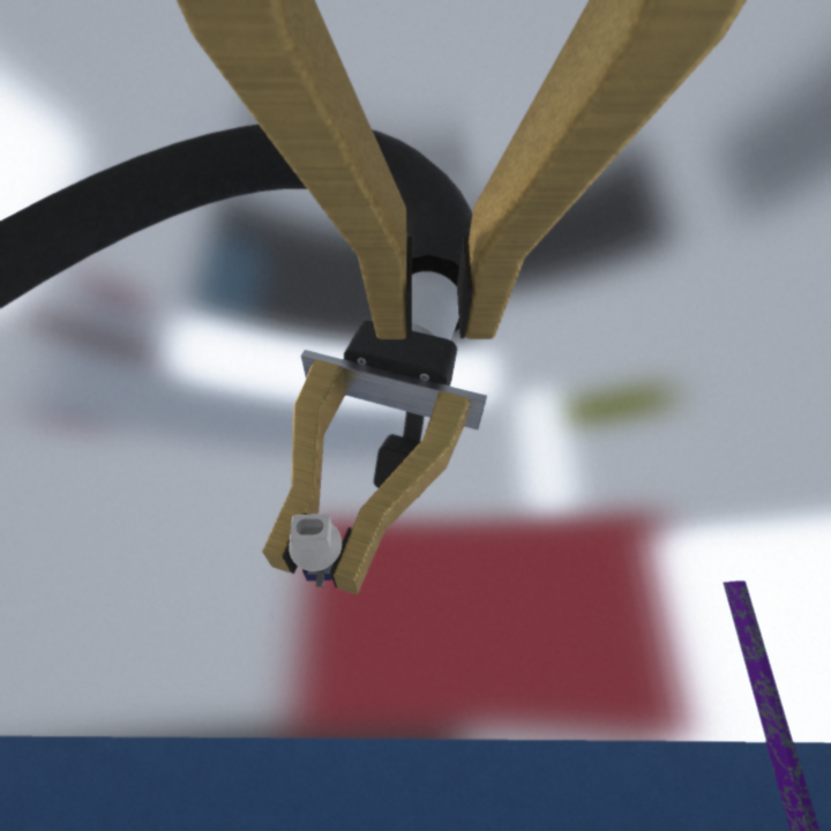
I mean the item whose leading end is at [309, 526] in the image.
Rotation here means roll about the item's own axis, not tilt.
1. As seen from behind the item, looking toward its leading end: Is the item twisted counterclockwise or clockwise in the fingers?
clockwise

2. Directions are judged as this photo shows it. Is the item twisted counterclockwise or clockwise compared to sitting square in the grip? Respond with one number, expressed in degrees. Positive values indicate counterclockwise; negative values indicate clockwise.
20

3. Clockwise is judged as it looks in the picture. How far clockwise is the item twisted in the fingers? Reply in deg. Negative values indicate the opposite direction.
-20
